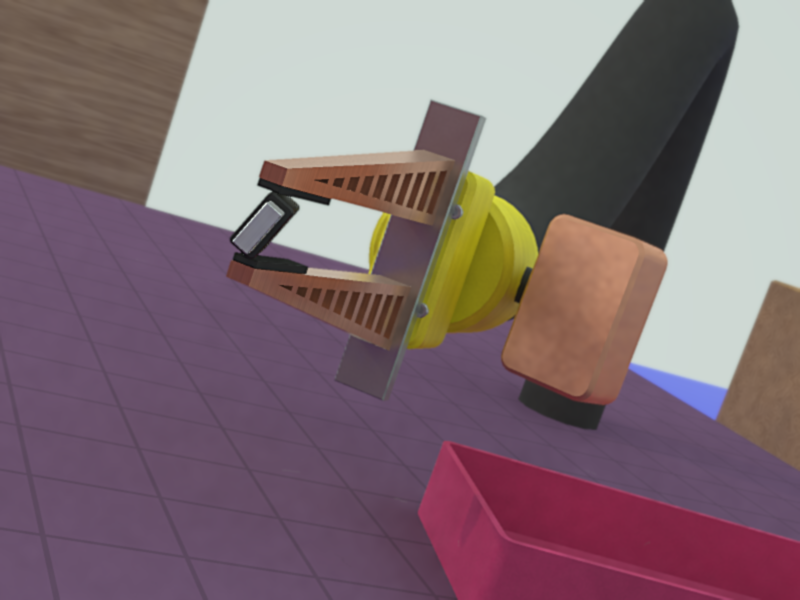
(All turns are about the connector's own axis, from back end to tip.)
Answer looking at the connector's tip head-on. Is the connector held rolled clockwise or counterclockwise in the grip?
clockwise
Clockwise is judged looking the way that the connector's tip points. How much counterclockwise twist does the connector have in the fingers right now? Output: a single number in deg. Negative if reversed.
22.8
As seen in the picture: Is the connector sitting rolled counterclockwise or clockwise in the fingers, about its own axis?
clockwise
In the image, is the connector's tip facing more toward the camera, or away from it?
toward
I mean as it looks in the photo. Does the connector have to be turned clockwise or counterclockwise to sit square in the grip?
counterclockwise
